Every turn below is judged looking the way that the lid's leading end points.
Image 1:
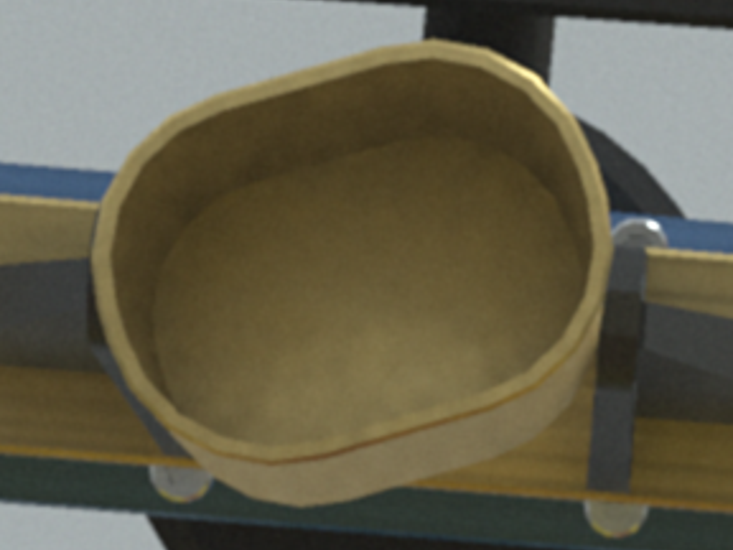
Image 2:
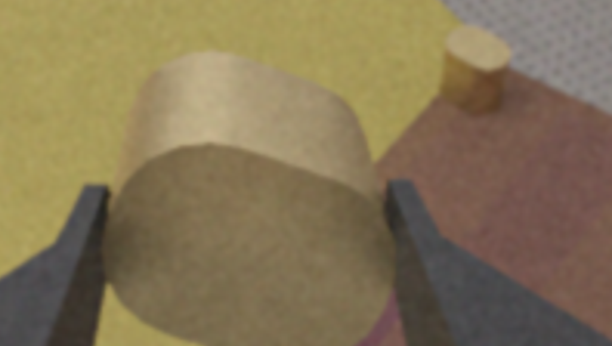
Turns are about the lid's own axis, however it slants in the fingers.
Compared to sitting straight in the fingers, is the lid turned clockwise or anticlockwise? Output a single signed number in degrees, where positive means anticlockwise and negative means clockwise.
-21
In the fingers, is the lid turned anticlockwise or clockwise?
Clockwise
